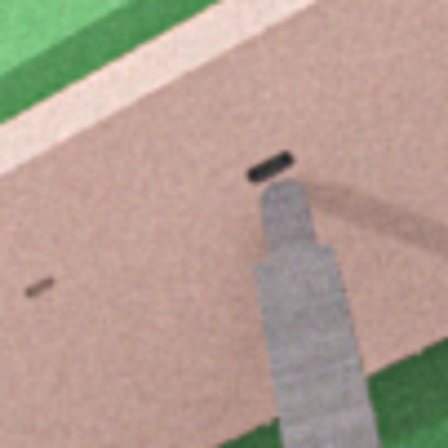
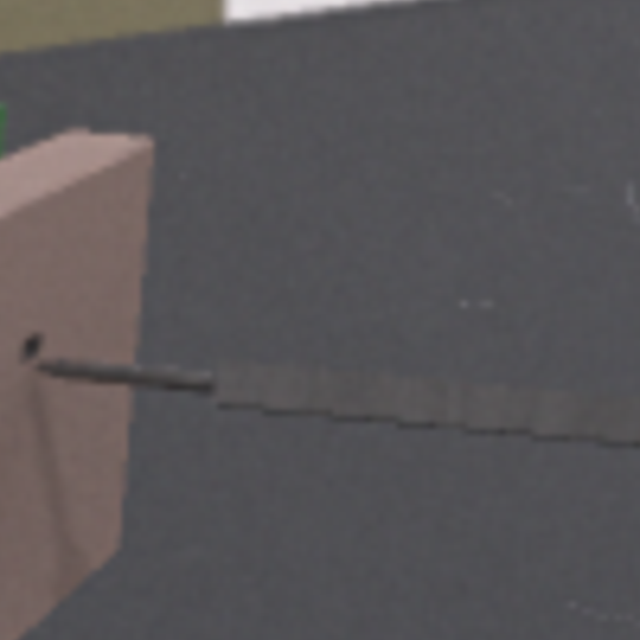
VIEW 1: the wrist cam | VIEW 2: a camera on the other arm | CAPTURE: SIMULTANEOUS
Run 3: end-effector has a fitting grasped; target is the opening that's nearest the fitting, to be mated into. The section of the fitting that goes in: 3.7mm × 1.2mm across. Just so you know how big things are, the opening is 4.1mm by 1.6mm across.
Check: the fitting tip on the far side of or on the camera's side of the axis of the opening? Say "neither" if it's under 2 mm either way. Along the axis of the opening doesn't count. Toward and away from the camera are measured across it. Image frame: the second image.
neither
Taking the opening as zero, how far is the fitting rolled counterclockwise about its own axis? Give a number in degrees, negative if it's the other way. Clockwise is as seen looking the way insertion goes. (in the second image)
-16
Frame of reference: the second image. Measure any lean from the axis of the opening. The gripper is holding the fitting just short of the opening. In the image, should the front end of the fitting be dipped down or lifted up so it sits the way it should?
up
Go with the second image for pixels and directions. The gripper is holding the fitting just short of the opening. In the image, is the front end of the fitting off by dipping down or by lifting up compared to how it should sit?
down
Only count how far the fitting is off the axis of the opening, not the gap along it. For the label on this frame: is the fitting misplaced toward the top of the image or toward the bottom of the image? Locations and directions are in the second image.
Bottom
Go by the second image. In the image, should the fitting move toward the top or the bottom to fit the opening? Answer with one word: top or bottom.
top
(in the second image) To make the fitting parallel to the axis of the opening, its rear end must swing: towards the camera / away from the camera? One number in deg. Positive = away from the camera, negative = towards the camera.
-5
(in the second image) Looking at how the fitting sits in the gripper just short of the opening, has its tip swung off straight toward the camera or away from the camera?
Its tip has swung 5° toward the camera.
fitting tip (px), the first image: (280, 184)
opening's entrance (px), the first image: (270, 167)
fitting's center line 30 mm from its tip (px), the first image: (326, 416)
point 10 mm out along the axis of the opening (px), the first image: (273, 243)
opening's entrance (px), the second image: (31, 347)
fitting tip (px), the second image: (39, 367)
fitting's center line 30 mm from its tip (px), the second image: (509, 410)
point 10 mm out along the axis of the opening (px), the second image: (179, 365)
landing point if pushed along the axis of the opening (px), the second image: (30, 366)
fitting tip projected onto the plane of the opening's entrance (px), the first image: (279, 179)
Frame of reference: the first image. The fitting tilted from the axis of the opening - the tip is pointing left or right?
left
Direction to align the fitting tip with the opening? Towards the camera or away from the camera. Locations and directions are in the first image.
towards
